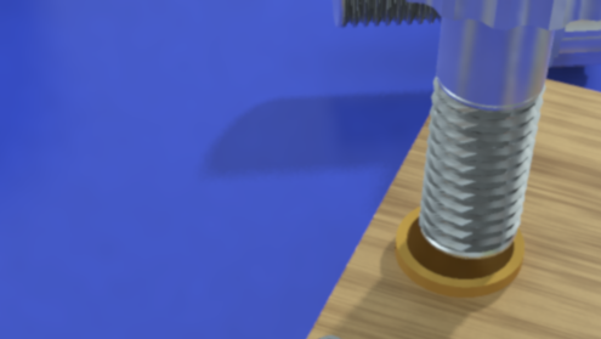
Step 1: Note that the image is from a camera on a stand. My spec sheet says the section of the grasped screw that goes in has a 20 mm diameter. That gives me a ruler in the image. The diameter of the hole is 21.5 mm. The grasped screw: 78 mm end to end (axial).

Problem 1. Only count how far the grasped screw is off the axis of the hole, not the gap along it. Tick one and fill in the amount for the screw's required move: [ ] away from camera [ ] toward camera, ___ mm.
Toward camera, 1.5 mm
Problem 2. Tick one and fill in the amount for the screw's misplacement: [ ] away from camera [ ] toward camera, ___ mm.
Away from camera, 1.5 mm
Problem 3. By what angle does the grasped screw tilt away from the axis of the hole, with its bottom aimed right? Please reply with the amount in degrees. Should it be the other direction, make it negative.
0.0
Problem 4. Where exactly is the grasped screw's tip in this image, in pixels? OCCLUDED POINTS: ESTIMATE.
(468, 227)
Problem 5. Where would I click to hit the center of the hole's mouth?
(460, 241)
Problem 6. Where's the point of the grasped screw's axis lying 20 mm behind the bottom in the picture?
(479, 148)
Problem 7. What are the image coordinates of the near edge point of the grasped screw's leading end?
(463, 258)
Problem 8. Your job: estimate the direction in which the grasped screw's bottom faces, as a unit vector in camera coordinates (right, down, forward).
[-0.01, 0.67, 0.74]
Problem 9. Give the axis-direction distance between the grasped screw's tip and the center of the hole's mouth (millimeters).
2.7 mm
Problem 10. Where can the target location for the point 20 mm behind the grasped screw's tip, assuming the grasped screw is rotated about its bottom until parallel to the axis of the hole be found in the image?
(479, 148)
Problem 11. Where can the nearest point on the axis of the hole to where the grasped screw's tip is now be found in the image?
(461, 231)
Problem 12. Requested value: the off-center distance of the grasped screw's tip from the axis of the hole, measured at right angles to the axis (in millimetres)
1.9 mm
